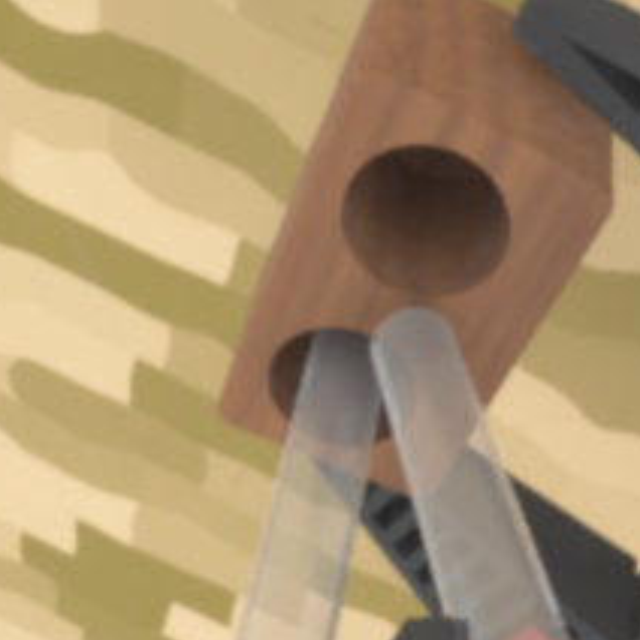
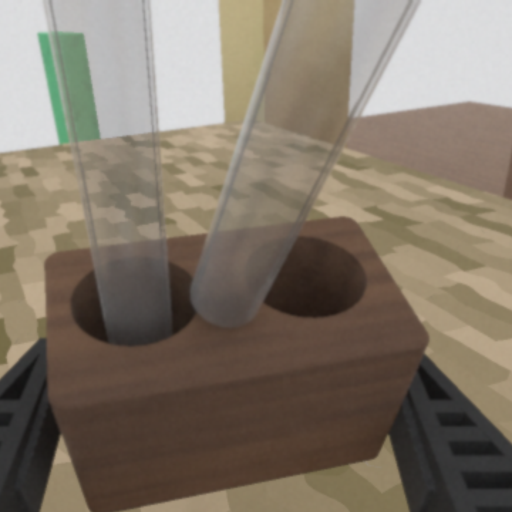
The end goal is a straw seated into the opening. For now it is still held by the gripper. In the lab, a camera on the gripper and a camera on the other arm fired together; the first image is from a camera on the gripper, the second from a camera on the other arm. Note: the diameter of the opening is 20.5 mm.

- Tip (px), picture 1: [412, 344]
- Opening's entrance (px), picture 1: [425, 225]
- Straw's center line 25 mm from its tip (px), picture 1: [452, 463]
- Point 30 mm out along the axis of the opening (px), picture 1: [398, 377]
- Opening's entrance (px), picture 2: [305, 274]
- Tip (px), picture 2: [225, 297]
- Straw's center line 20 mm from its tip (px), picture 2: [262, 207]
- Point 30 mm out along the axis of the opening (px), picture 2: [336, 96]
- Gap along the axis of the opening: 2.4 mm
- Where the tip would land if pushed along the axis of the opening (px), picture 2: [224, 308]
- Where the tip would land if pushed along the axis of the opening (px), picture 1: [414, 333]
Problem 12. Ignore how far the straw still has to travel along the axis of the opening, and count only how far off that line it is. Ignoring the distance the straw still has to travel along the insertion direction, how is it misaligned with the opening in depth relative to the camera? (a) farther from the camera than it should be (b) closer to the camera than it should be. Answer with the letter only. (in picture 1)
a
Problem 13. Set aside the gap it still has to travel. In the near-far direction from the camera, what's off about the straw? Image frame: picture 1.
It's too far from the camera.
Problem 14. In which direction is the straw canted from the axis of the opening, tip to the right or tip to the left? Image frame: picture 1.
Left
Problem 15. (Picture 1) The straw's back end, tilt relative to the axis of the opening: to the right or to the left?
Right
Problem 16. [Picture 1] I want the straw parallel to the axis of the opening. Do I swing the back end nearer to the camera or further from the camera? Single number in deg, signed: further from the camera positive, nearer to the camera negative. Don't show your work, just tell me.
6
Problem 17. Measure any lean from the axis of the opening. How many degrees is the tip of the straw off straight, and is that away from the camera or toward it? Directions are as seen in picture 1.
6°, away from the camera
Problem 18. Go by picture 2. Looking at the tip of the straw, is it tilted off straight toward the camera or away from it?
Away
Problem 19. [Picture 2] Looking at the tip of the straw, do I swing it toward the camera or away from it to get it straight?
Toward
